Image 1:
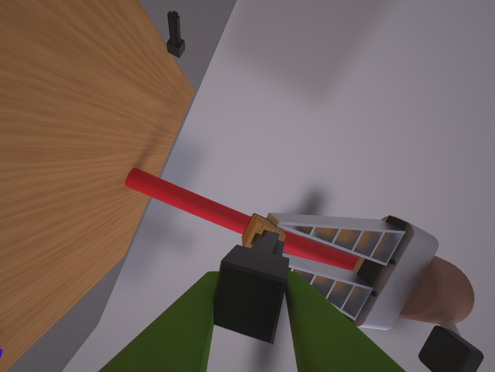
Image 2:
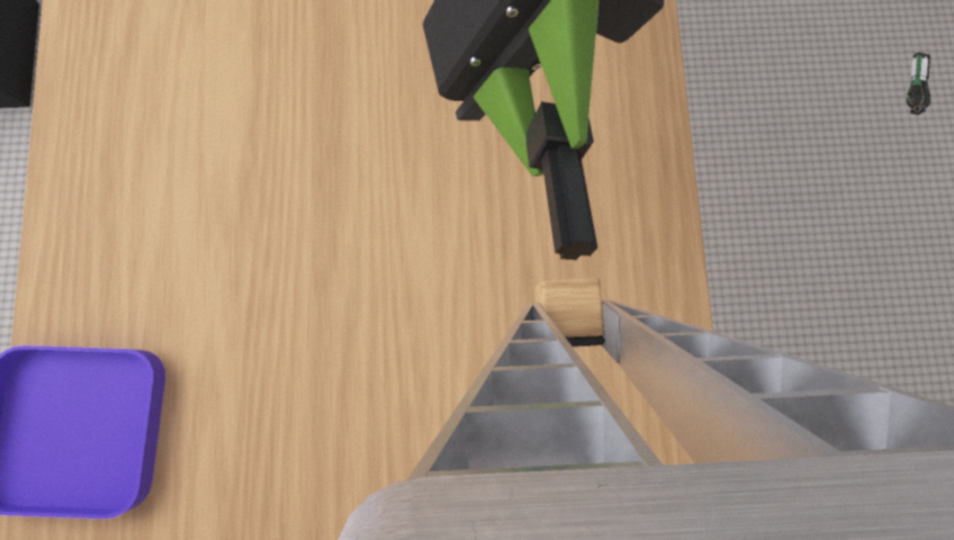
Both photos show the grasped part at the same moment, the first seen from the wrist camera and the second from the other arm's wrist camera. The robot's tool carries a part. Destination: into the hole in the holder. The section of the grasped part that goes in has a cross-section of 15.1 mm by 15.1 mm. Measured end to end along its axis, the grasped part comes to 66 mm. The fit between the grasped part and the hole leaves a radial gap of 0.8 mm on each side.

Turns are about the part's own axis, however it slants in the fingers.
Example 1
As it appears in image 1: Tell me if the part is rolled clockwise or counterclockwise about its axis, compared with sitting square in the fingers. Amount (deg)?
11 degrees clockwise

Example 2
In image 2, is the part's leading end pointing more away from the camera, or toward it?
toward
